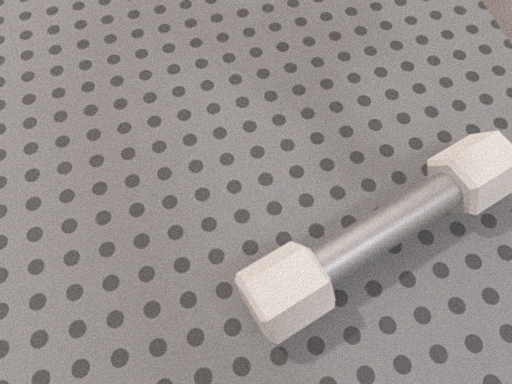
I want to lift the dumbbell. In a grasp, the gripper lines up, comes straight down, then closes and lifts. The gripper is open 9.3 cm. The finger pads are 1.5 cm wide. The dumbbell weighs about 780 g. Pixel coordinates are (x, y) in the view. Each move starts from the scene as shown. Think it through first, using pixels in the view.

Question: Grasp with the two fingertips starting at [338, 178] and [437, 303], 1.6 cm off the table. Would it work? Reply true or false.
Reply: Way in: clear.
The fingers overlap it by 1.6 cm from their tips.
Width at the pads: 2.3 cm
Once gripped, the pads press on it head-on.
Weight: about 780 g
Center of mass: [384, 228], 0.2 cm horizontally from the middle of where it's gripped
The pads can hold that.
Answer: true

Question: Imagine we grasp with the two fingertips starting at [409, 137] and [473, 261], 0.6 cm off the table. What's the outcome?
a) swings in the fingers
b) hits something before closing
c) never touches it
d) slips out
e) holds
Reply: Way in: clear.
The fingers overlap it by 3.3 cm from their tips.
Width at the pads: 4.6 cm
Once gripped, the pads press on it about 5° from head-on.
Weight: about 780 g
Center of mass: [384, 228], 5.1 cm horizontally from the middle of where it's gripped
That's more twist than the pads can resist.
Answer: a
